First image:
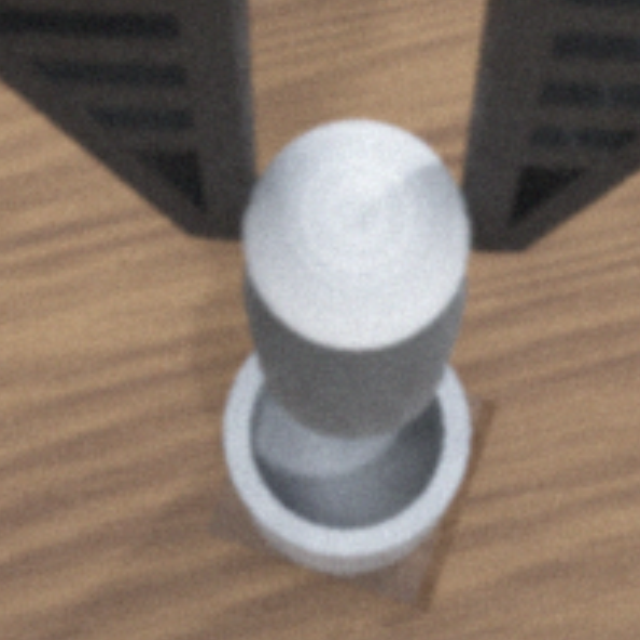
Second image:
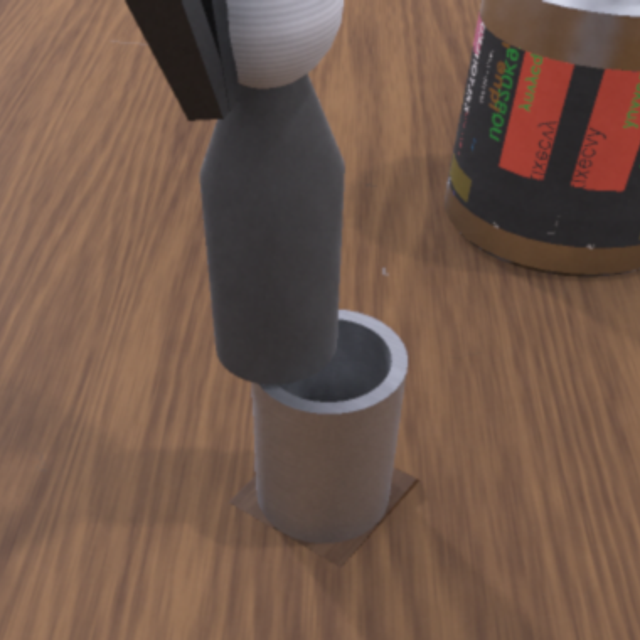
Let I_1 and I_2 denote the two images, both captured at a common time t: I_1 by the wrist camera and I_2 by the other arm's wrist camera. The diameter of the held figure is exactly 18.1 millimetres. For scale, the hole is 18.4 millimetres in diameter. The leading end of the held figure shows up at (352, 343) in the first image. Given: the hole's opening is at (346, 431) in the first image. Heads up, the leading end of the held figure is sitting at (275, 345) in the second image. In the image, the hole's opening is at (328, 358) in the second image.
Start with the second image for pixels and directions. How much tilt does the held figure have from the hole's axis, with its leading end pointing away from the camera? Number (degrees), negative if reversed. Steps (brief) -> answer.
If it were straight, the held figure would be seen about 49° from end-on
It's seen about 49° from end-on
Its tail end leans 49 - 49 = 0°
Answer: 0

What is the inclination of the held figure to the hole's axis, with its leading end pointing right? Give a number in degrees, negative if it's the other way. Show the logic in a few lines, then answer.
Leading end at (275, 345)
30 mm back along its center line: (271, 162)
If it were straight, that would be at (272, 161)
The difference has a component of 1.6 px left
At about 8.09 px/mm, that's 1.6 / 8.09 = 0.2 mm
Its tail end leans asin(0.2 / 30) = 0° that way
Answer: 0

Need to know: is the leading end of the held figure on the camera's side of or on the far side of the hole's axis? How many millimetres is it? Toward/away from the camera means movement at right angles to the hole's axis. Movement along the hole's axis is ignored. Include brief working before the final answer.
Leading end at (275, 345), hole at (328, 358)
Gap along the axis ≈ 0.2 mm
Pushed straight in, it lands at (275, 346)
Its miss has a component of 12.3 px away from the camera
Scale that way ≈ 4.5 px/mm
Offset = 12.3 / 4.5 = 2.7 mm
Answer: 2.7 mm to the far side
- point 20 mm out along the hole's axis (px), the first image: (348, 404)
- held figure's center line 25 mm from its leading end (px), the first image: (354, 294)
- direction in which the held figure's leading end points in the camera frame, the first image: [0.00, 0.14, 0.99]
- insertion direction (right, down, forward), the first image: [0.00, 0.13, 0.99]
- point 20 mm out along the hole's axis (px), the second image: (333, 243)
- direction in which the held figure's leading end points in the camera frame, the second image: [0.11, 0.64, 0.76]
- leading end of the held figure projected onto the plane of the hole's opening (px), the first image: (352, 343)
